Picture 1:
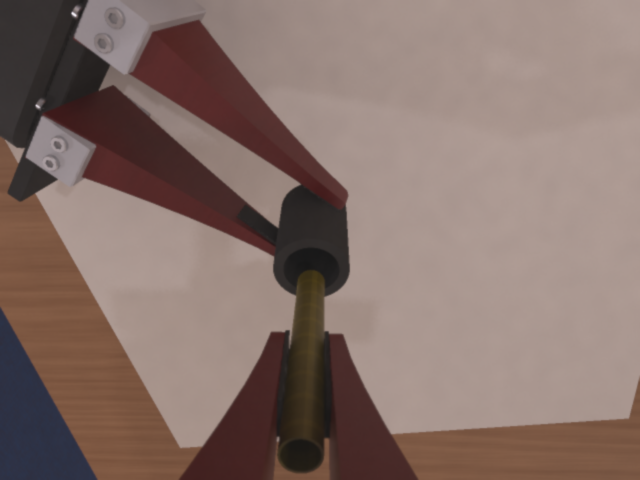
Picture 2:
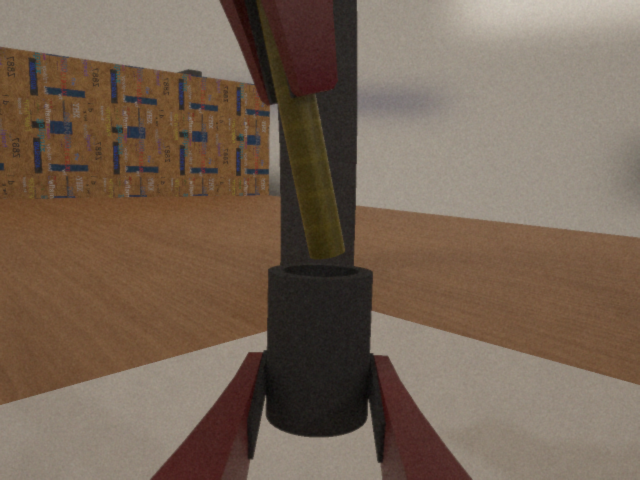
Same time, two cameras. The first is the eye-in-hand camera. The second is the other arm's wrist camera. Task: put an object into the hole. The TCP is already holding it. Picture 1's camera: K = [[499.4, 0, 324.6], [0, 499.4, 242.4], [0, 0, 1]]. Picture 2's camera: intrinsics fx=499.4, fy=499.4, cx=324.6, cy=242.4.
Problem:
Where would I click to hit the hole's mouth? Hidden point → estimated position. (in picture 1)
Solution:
(311, 270)

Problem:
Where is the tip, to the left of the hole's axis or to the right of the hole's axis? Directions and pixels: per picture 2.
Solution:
right

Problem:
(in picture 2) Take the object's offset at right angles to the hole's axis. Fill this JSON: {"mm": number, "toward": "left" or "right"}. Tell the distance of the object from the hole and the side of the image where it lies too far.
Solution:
{"mm": 1, "toward": "right"}

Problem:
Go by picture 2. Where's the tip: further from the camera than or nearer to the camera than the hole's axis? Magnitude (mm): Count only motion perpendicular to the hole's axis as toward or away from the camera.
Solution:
1 mm further

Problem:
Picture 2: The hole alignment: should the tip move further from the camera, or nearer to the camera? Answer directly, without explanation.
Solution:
nearer

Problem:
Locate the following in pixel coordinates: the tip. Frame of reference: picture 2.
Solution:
(327, 253)

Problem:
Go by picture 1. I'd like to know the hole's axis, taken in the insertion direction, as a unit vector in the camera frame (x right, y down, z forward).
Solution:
[0.00, -0.59, 0.81]

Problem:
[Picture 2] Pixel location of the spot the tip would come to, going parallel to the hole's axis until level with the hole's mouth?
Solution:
(327, 269)

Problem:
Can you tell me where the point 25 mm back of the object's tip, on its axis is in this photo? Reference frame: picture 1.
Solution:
(308, 322)

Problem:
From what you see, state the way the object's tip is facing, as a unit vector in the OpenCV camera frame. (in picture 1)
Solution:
[0.00, -0.36, 0.93]

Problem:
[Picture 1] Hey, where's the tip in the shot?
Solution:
(311, 282)

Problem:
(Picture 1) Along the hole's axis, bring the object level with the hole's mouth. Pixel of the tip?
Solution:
(311, 274)

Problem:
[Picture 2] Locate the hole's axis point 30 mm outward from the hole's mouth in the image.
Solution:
(324, 140)

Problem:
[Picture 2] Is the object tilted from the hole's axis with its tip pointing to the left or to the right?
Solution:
right

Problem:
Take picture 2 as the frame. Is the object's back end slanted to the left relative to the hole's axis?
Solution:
yes

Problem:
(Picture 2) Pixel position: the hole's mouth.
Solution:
(320, 270)

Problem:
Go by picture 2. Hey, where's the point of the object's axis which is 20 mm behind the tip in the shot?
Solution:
(310, 170)

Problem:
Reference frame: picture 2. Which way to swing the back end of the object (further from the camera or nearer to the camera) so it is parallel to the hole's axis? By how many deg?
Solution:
9° further

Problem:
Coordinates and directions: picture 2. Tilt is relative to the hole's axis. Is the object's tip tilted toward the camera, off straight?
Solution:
No.

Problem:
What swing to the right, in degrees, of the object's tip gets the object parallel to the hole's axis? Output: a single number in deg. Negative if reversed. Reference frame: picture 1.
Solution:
-1

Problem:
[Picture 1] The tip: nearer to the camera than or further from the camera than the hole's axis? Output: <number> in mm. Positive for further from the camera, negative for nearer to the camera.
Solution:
+2

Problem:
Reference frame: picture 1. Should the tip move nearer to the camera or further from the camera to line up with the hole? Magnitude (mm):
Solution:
2 mm nearer
